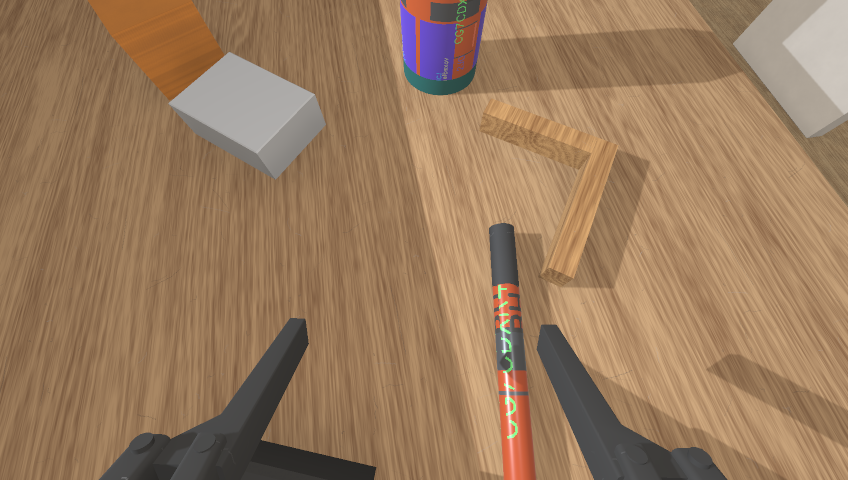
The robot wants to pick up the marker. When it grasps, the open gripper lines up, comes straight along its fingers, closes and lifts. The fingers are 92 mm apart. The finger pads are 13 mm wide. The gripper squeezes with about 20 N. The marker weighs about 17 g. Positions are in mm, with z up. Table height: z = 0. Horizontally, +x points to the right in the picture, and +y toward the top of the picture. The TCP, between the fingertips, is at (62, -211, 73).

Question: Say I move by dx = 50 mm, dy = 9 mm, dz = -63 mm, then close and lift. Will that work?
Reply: Yes

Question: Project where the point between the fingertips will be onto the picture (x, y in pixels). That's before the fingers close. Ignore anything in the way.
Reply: (509, 332)

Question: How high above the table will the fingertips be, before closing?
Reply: 10 mm
